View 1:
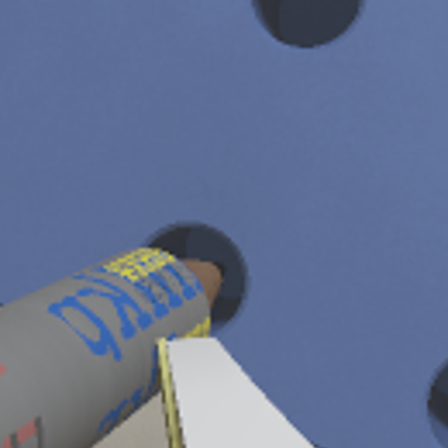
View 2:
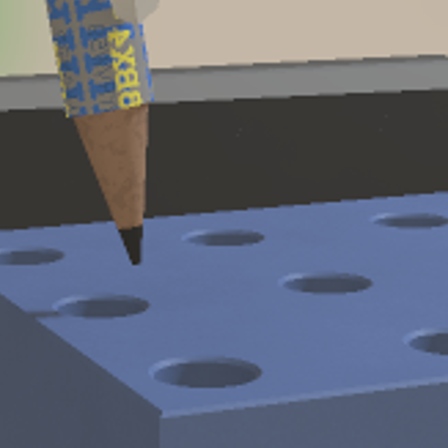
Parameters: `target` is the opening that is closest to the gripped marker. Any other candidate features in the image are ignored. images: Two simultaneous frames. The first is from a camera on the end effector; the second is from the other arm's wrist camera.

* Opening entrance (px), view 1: x=188, y=282
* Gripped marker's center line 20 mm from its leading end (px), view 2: x=114, y=135
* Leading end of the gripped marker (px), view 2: x=136, y=263
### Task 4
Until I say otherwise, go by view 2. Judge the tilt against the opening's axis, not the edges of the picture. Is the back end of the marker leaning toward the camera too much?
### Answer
No
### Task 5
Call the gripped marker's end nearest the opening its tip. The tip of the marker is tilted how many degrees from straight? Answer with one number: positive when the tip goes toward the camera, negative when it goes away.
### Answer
+4°
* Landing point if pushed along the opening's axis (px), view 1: x=229, y=261
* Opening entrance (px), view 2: x=100, y=305
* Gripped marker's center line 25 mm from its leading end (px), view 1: x=143, y=317
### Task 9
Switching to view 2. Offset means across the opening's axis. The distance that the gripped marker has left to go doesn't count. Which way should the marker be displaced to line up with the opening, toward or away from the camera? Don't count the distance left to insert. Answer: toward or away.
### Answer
away
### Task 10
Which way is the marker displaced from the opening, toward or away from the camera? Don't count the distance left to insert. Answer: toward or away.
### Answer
toward
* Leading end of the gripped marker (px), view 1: x=221, y=268
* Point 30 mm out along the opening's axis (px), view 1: x=135, y=322
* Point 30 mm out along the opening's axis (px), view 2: x=100, y=113
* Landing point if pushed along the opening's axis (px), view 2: x=136, y=308
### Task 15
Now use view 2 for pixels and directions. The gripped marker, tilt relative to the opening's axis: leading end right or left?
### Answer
Right
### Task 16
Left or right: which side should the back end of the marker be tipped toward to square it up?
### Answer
Right
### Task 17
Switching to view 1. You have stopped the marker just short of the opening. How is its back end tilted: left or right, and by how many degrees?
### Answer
Left, 9°
